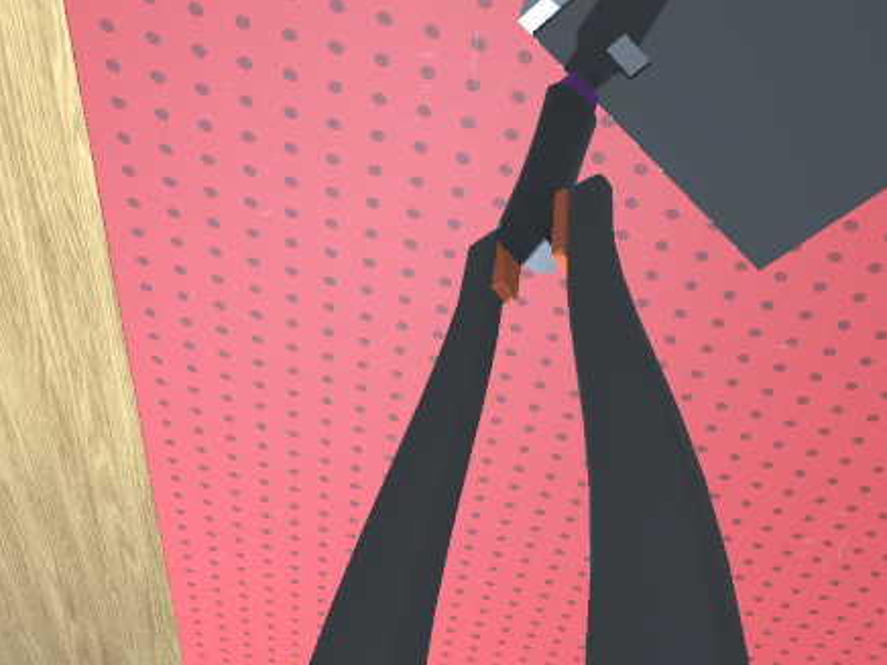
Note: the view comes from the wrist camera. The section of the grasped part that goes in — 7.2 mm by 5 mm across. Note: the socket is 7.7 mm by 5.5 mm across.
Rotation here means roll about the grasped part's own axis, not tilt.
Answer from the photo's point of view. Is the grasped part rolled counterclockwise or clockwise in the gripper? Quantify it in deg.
8.8° counterclockwise
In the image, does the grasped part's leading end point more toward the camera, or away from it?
away
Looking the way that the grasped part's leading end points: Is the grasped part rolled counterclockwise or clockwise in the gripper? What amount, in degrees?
8.8° counterclockwise
